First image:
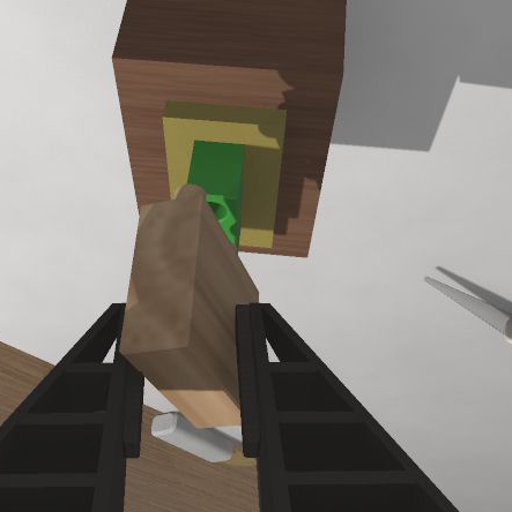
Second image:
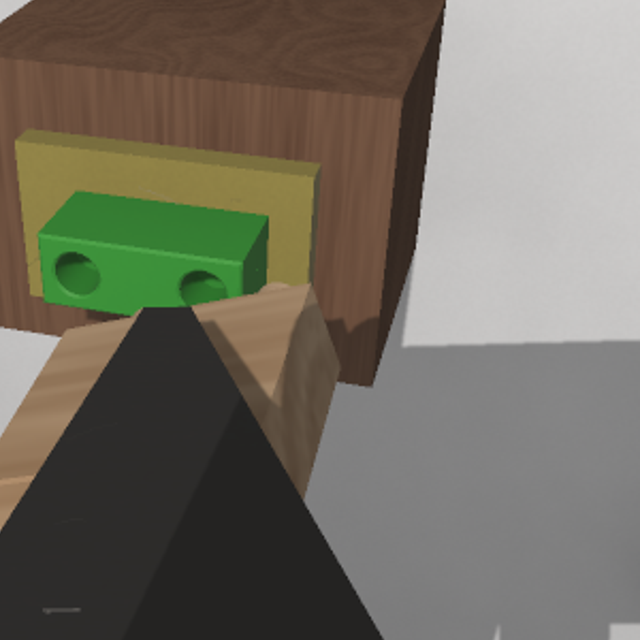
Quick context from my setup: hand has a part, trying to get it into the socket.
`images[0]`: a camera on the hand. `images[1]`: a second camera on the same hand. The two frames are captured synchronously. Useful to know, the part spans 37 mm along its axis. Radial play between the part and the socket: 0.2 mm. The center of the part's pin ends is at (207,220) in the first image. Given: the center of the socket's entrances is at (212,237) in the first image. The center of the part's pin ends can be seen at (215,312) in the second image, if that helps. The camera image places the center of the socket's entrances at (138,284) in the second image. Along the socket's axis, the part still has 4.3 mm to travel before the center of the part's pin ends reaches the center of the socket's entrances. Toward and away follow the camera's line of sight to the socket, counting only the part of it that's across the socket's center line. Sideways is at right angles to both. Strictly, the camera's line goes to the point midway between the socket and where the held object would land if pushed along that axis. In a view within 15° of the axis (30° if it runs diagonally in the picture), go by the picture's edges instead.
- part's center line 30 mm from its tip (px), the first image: (195,356)
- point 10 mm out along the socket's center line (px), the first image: (206,276)
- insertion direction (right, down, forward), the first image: [0.12, -0.88, 0.46]
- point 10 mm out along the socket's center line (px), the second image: (111,323)
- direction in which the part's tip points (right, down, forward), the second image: [0.25, -0.62, 0.75]
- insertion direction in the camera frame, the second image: [0.28, -0.57, 0.77]
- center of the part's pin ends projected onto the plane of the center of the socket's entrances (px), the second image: (225,295)
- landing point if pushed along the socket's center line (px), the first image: (210,202)
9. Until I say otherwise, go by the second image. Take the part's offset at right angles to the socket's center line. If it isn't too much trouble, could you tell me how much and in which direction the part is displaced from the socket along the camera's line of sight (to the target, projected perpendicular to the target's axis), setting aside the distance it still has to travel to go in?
6 mm toward the camera
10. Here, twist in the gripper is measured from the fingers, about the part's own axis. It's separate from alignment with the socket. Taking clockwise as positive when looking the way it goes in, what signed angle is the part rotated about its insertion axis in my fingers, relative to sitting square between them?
-22°
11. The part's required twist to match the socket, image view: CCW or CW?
CW
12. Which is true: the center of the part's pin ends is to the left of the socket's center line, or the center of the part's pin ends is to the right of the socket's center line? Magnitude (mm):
right, 10 mm
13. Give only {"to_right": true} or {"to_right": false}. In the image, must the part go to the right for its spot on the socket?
{"to_right": false}
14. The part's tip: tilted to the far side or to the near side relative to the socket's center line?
near side
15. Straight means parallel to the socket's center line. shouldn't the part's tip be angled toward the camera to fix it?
no
